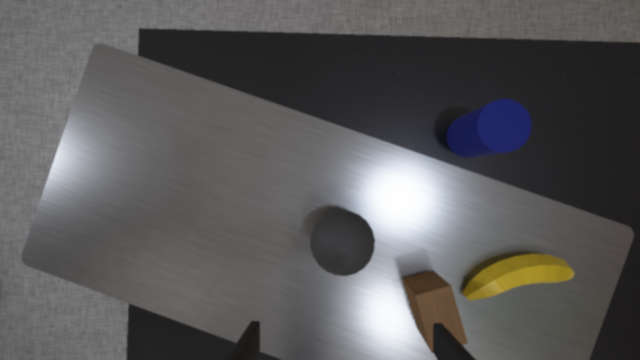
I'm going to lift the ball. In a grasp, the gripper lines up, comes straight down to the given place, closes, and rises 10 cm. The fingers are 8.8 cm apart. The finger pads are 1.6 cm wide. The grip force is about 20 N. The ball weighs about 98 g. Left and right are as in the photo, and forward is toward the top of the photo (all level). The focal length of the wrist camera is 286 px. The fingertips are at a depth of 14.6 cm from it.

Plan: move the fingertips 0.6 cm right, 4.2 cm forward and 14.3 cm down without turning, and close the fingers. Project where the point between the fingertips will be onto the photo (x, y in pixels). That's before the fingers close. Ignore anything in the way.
(342, 217)

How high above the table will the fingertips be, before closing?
4.8 cm

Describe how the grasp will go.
It slips out as the fingers close.

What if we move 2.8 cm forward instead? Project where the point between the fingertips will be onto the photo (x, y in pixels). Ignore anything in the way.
(345, 282)
